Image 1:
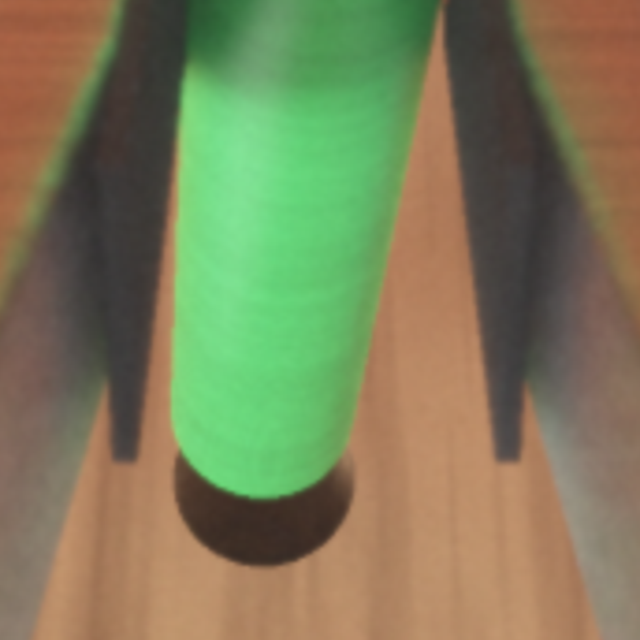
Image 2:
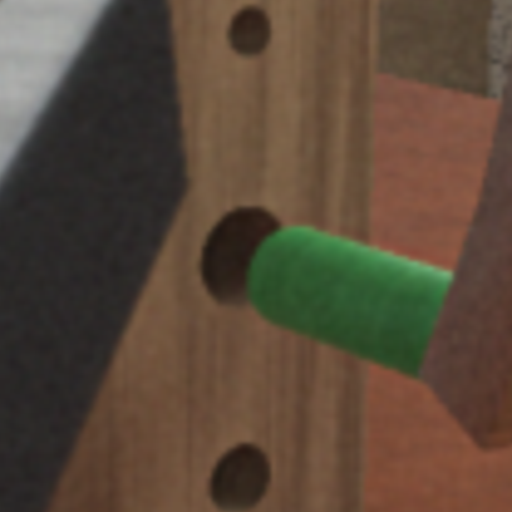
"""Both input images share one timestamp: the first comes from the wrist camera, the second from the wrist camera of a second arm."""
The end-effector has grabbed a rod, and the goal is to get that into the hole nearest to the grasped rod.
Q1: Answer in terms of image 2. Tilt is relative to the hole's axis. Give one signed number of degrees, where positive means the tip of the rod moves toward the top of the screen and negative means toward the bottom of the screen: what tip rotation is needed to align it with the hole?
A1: -2
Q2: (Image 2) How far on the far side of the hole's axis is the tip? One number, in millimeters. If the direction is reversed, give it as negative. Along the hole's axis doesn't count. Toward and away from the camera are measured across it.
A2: 0.3
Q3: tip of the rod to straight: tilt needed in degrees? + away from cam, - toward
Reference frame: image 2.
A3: -4°
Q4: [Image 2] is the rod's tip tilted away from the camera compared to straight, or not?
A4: yes
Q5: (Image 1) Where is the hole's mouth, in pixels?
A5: (264, 476)
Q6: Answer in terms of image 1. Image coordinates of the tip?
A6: (261, 416)
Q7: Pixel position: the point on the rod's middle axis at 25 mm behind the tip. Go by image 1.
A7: (278, 277)
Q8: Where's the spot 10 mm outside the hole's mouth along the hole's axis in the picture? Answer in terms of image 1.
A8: (261, 430)
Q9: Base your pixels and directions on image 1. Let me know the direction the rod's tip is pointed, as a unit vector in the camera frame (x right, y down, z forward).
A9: [-0.07, 0.63, 0.78]
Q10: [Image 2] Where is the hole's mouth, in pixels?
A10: (245, 257)
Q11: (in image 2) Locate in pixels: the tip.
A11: (286, 274)
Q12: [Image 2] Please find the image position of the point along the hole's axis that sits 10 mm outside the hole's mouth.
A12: (282, 268)
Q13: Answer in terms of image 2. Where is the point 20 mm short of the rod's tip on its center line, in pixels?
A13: (358, 300)
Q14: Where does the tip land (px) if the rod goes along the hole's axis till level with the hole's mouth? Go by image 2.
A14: (245, 262)
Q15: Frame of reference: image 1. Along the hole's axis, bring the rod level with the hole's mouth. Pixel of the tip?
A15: (264, 467)
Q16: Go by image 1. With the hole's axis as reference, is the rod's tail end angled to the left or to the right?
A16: Right
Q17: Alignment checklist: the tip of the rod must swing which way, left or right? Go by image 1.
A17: right
